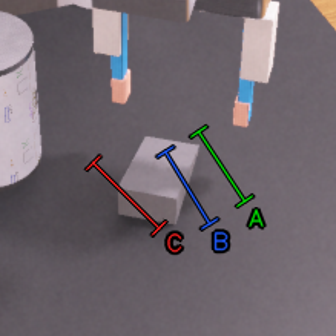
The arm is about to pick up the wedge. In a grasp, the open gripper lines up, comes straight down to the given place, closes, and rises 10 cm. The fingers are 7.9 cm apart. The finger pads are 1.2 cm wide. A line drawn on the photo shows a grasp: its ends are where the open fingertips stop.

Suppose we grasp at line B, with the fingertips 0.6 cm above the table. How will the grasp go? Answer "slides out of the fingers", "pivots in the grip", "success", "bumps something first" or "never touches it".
bumps something first
